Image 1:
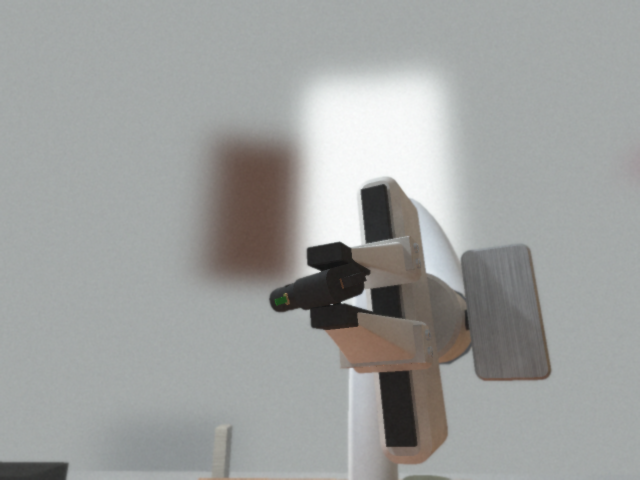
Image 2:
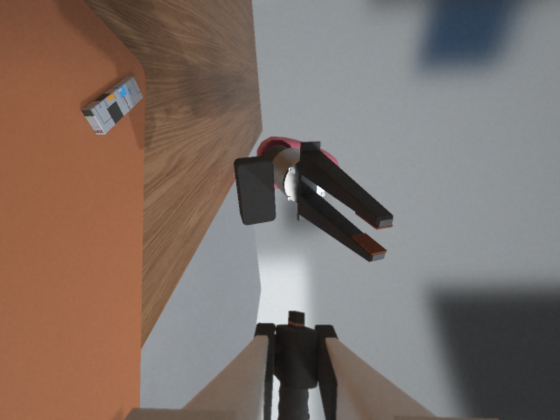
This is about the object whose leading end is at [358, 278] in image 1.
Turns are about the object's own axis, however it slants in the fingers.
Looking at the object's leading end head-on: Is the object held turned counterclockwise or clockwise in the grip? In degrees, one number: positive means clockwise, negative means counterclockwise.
-17

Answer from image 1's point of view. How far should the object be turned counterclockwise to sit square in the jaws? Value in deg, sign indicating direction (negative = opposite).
-17

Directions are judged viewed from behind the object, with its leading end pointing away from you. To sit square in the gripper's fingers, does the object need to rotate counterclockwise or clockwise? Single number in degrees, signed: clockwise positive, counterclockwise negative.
-17
